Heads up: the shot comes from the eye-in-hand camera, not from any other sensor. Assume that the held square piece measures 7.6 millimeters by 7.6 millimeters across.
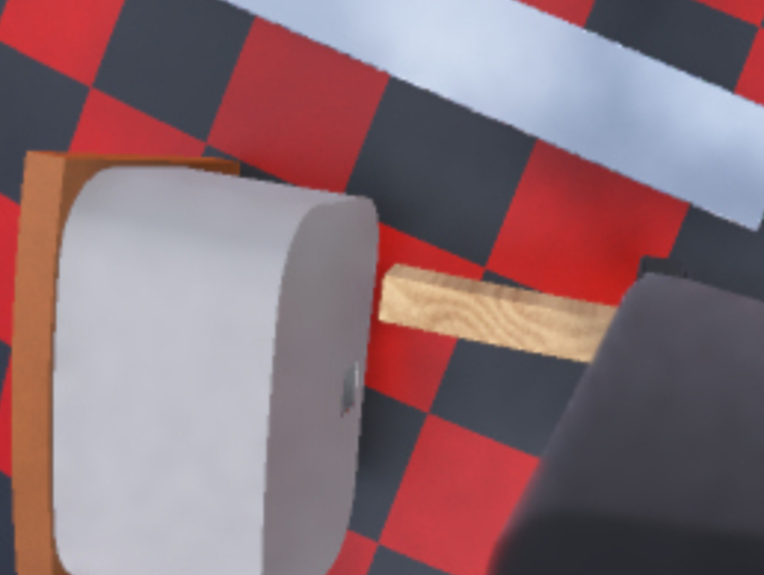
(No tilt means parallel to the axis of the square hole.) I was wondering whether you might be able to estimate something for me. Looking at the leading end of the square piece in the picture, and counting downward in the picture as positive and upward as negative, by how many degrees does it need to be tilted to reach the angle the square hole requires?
+2°
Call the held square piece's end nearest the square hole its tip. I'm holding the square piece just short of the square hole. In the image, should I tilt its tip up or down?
Down
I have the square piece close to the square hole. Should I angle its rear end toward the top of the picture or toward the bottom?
Top
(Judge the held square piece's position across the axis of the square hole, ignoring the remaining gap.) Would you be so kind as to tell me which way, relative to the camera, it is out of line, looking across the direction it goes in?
Toward the camera
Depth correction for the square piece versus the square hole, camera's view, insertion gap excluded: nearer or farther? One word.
farther
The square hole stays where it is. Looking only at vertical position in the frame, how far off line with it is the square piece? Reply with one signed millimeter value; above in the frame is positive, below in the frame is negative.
+17.5 mm
